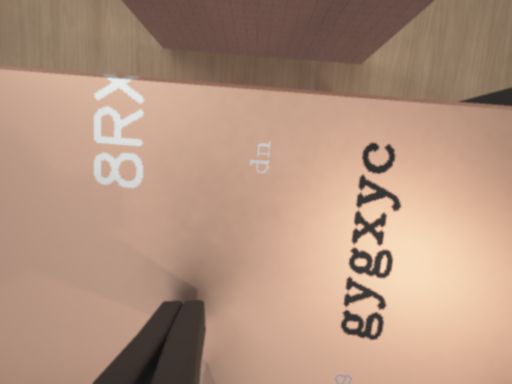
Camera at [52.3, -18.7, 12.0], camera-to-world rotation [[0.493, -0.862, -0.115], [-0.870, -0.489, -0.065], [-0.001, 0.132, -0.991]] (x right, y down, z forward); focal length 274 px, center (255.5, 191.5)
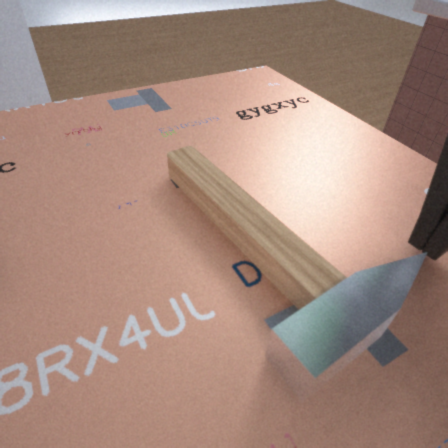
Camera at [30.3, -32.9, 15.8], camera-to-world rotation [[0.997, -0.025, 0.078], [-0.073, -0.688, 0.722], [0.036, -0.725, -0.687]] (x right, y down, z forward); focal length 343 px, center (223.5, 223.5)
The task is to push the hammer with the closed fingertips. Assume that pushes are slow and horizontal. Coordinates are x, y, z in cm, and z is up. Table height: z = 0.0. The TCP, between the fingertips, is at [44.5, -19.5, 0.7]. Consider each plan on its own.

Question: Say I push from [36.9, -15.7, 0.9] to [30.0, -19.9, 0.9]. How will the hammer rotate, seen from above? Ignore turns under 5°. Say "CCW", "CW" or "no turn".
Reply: CCW

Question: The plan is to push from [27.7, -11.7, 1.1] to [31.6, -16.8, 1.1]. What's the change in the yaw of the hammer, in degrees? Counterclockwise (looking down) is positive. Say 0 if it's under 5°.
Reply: 0

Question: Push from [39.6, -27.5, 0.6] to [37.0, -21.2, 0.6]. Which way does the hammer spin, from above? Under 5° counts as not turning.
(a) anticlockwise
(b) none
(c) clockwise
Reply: a

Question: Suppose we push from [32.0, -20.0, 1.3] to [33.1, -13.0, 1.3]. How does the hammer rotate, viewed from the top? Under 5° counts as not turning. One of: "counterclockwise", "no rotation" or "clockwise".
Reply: clockwise

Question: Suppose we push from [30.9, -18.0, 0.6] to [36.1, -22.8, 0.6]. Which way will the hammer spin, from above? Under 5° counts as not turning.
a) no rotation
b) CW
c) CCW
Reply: b

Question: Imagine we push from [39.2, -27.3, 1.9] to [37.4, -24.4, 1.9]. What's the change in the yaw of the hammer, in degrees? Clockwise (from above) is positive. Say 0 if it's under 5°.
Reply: 0

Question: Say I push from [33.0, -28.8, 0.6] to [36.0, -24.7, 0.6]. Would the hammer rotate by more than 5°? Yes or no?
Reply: No

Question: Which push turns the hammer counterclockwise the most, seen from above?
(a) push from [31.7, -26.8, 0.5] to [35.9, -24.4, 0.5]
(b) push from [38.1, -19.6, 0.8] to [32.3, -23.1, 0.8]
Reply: (b)
